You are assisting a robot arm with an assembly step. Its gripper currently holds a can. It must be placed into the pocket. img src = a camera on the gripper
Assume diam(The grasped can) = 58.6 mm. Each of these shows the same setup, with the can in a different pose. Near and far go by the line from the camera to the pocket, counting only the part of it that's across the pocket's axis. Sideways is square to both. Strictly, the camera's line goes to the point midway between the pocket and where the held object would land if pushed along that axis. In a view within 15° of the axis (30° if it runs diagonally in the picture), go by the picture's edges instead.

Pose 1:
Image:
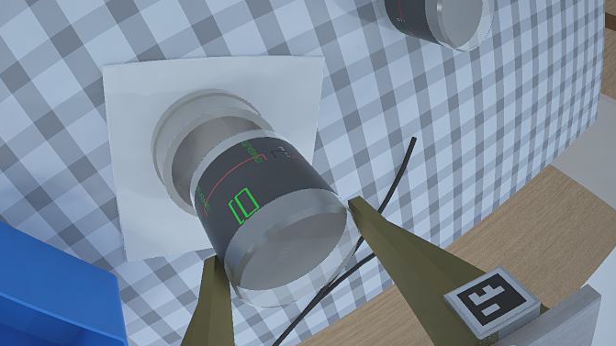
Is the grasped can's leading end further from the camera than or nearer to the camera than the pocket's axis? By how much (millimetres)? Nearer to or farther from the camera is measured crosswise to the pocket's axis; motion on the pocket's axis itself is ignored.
4.7 mm nearer

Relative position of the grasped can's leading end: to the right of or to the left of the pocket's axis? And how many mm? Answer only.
5.0 mm right

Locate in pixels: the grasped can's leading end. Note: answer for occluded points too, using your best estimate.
(244, 178)

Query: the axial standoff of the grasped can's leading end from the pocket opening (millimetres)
27.8

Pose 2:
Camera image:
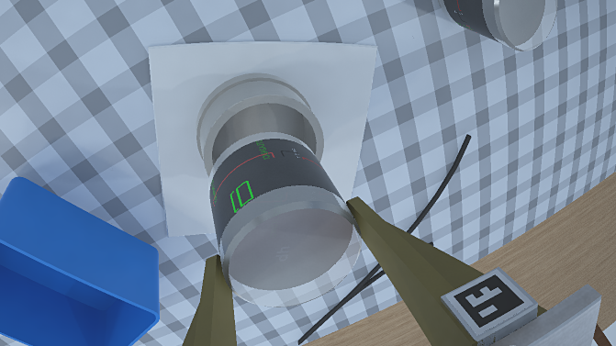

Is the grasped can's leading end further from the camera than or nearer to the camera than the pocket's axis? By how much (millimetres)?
0.2 mm further

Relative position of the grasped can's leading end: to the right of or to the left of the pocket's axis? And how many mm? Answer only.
6.7 mm left

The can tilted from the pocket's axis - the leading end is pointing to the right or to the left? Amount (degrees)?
0°

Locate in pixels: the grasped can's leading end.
(264, 181)

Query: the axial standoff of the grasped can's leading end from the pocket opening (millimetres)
25.0
